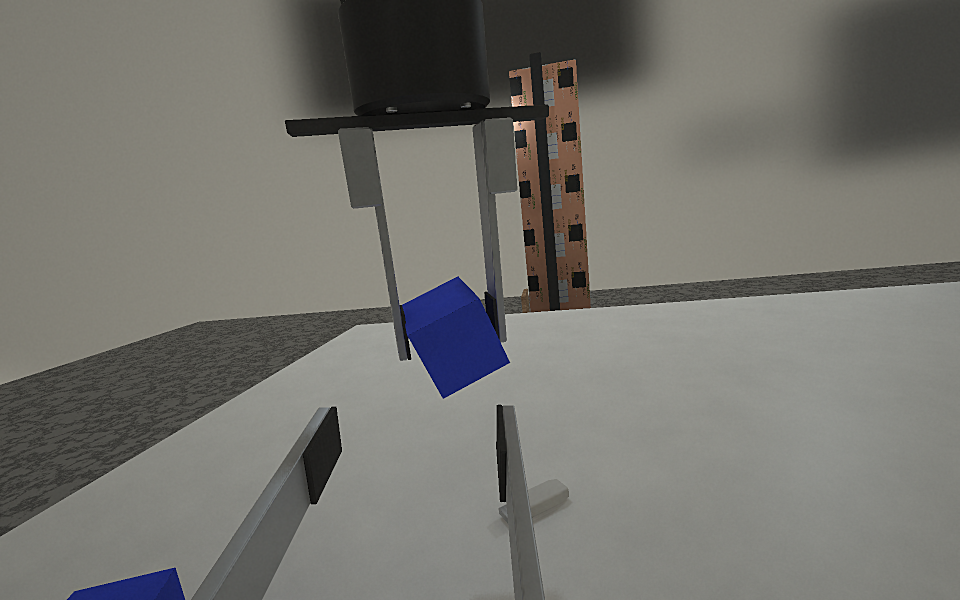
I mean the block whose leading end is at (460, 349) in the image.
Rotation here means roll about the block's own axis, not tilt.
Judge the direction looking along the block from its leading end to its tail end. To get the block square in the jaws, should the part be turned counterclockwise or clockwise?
Clockwise
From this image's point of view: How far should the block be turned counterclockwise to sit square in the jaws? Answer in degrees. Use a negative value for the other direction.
-19
